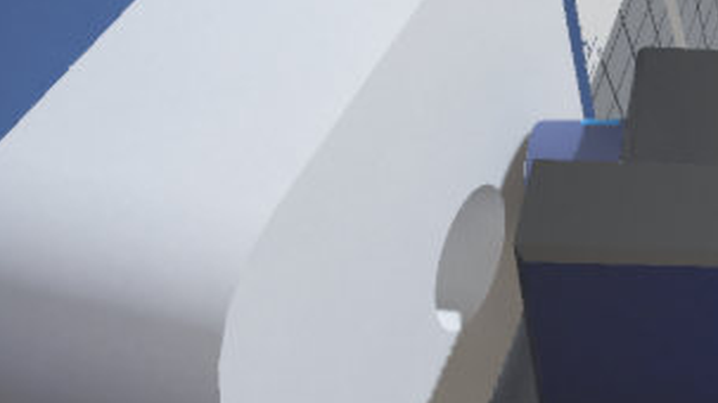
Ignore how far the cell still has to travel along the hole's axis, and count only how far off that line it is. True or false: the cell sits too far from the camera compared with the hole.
True

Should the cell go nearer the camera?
Yes

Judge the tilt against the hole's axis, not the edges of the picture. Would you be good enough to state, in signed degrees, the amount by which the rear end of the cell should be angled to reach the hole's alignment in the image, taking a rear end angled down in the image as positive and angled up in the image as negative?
+13°

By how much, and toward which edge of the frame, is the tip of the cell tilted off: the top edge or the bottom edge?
13° toward the bottom edge

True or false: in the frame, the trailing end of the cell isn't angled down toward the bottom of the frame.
True

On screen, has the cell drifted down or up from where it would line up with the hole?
Up

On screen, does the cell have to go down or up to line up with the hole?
Down

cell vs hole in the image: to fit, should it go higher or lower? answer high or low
low

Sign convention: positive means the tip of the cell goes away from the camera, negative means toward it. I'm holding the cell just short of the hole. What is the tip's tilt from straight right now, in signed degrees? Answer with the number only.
-8

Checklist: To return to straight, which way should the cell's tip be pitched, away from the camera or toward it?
The tip should be pitched 8° away from the camera.
